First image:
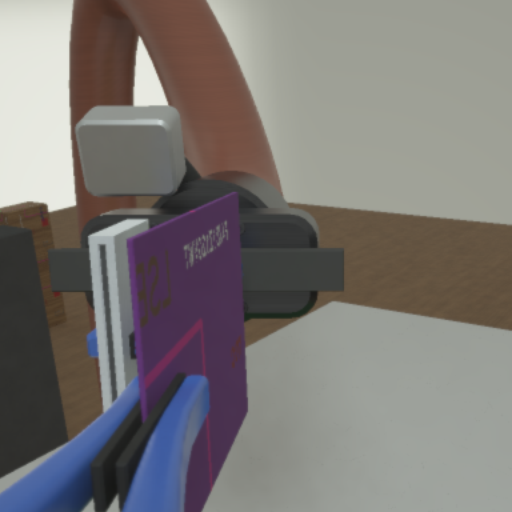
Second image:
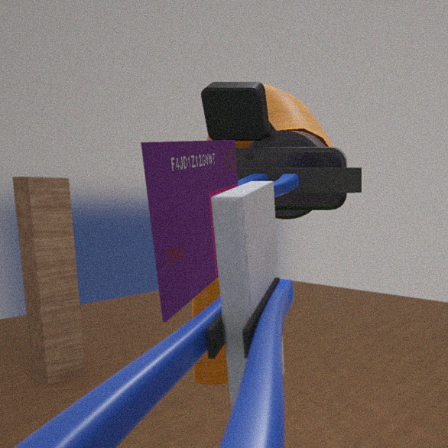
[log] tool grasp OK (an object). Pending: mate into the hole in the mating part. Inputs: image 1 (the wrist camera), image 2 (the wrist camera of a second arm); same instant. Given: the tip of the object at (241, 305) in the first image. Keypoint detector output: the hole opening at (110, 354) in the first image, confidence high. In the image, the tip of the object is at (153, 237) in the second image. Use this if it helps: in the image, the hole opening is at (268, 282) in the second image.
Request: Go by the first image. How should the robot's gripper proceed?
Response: Swing the object's tail end 2.3° to the right, pivoting on its tip. Shift the object 33.6 mm to the left and 13.3 mm toward the bottom of the picture. Then guide it straight in.

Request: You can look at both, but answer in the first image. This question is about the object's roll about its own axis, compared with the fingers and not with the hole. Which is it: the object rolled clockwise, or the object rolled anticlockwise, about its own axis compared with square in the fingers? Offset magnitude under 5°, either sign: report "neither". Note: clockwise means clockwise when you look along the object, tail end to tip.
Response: neither
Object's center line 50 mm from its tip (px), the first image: (198, 361)
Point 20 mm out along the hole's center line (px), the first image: (86, 378)
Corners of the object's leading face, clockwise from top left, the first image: (234, 197), (238, 197), (248, 405), (244, 405)
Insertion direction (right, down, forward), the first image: [0.01, -0.28, 0.96]
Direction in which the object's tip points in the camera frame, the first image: [0.05, -0.28, 0.96]
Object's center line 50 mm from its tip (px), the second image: (211, 211)
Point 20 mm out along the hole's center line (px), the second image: (280, 264)
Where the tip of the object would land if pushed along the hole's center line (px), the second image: (149, 239)
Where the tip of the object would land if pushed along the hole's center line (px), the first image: (242, 302)

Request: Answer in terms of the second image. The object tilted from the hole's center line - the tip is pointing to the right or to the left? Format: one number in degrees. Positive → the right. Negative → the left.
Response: -2.3

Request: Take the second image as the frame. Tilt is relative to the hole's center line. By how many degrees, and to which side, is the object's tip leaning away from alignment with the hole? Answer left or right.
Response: 2.3 degrees, left

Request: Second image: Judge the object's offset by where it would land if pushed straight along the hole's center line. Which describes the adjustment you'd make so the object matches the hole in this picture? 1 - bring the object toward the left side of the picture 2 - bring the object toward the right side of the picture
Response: 2

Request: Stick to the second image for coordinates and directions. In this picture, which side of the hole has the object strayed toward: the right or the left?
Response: It has strayed toward the left.
